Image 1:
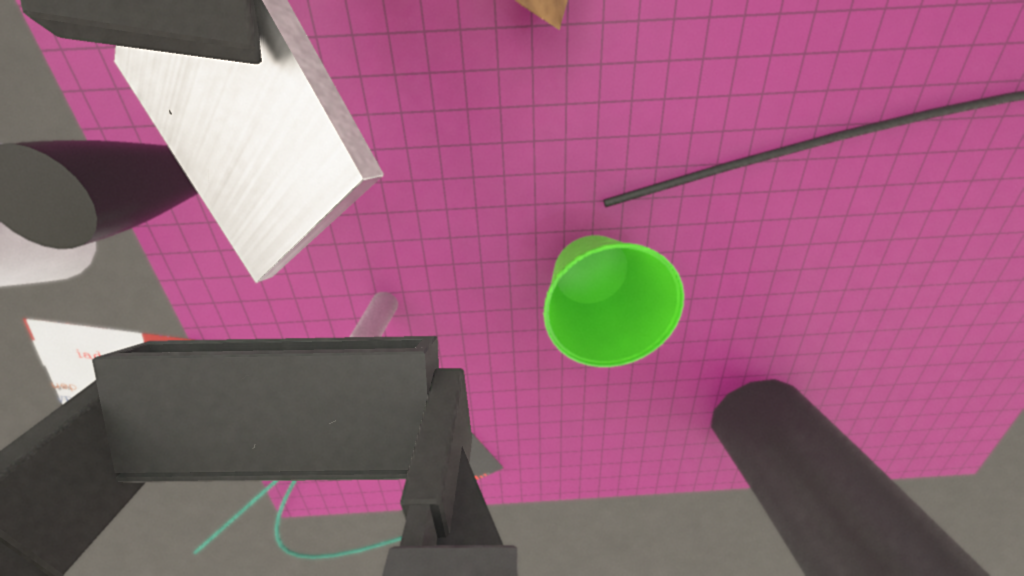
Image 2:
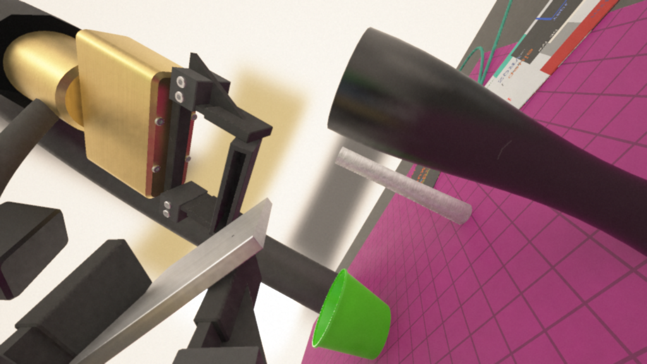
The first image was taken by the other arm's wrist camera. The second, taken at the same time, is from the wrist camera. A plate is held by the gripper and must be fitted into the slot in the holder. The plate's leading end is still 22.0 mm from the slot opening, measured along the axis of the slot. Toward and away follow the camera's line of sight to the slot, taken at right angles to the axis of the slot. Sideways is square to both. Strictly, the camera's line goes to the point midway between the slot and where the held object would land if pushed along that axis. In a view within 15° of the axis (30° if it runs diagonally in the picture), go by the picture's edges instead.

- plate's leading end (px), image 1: [306, 240]
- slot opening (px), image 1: [275, 345]
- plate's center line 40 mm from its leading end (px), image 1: [199, 63]
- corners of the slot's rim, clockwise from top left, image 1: [120, 352], [149, 343], [421, 339], [414, 347]
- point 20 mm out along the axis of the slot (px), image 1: [264, 251]
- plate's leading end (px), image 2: [221, 234]
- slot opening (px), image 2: [228, 197]
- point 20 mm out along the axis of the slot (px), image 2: [214, 220]
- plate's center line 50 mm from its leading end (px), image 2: [179, 289]
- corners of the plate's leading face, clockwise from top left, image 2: [168, 267], [267, 196], [272, 203], [174, 273]
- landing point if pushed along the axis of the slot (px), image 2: [235, 208]
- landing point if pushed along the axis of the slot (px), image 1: [317, 337]
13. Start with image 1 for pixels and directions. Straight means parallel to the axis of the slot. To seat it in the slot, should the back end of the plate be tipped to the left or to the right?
right
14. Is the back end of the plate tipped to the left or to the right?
left
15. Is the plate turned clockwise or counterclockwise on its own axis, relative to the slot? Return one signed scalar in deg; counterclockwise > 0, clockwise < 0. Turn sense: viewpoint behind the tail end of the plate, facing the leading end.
-34
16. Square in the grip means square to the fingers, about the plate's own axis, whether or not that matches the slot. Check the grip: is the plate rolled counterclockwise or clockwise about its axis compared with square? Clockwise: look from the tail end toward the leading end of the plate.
counterclockwise
